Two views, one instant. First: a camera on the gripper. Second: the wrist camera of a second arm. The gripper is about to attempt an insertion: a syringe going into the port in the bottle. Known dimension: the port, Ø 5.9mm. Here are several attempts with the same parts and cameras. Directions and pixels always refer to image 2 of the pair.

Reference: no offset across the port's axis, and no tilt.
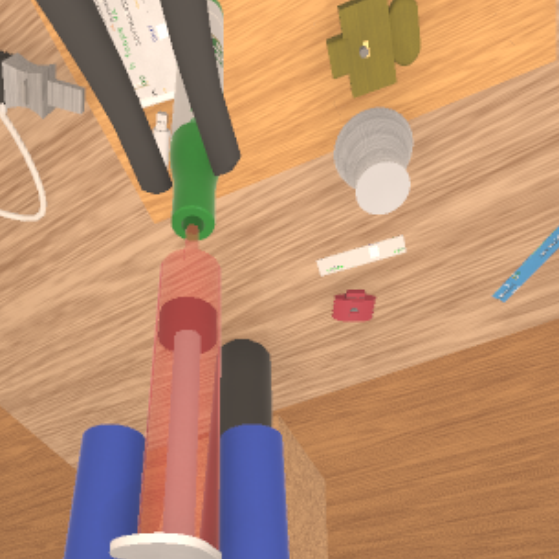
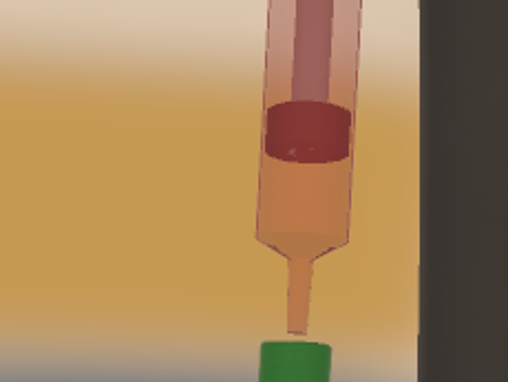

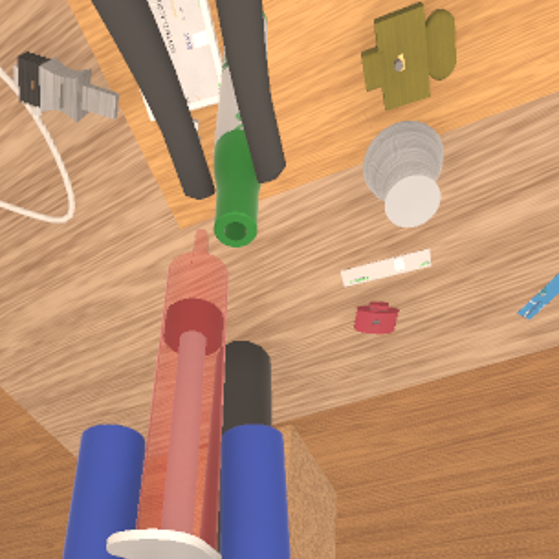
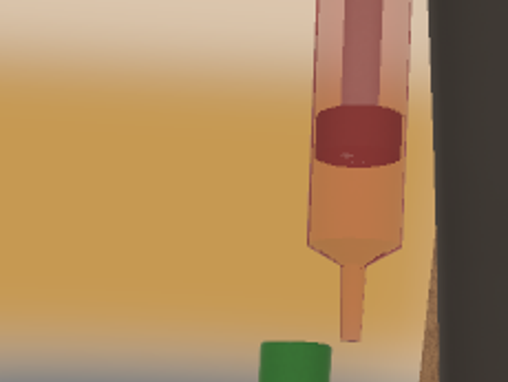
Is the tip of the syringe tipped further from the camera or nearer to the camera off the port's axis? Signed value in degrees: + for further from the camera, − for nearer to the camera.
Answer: 0
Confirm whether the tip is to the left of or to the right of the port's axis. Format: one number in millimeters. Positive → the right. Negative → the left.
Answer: 8
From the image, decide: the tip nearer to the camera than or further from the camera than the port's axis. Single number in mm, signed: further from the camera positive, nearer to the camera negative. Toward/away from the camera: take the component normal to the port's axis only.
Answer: -2
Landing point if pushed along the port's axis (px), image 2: (350, 345)
